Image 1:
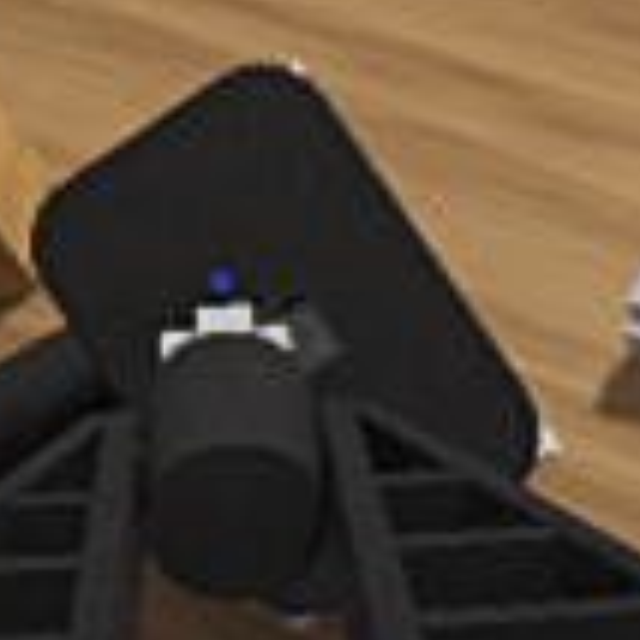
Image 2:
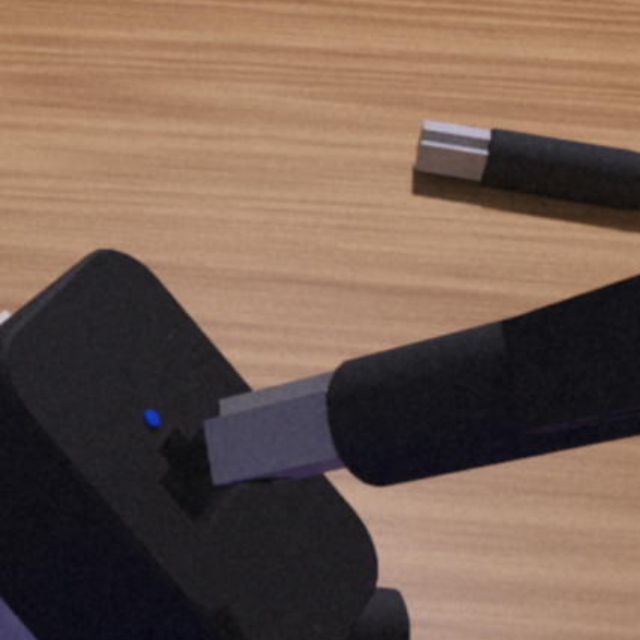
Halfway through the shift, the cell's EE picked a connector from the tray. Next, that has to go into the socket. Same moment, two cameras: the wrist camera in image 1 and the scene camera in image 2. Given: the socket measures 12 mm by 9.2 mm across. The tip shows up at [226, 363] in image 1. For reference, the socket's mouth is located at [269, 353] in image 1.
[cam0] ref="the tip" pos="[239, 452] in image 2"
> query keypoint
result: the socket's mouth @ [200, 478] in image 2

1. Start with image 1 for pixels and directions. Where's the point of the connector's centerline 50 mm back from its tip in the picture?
[235, 515]

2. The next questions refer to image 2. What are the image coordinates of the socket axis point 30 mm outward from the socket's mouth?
[410, 347]

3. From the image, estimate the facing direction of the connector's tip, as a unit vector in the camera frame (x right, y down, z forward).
[-0.69, 0.20, 0.69]

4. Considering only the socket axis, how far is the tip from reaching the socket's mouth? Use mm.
8.8 mm

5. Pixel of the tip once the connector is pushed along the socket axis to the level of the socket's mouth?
[182, 488]

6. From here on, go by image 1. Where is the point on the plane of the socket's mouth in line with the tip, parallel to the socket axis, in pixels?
[234, 366]

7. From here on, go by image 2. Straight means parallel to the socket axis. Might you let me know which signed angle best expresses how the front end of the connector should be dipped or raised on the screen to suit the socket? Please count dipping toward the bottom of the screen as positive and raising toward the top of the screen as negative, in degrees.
+16°

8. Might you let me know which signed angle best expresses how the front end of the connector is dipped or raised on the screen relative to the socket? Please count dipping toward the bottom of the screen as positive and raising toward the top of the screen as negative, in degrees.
-16°

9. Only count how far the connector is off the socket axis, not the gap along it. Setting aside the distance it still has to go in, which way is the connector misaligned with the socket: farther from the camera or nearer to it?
Nearer

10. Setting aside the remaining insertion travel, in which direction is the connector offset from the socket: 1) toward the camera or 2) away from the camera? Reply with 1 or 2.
1

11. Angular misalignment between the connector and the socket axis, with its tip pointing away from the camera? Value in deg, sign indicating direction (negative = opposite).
0

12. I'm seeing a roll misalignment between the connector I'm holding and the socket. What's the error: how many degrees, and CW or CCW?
31° CW

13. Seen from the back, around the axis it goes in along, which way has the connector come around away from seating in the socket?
Clockwise

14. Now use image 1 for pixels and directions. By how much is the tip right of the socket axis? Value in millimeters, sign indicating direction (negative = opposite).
-3.5

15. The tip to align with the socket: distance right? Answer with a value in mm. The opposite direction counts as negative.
3.5
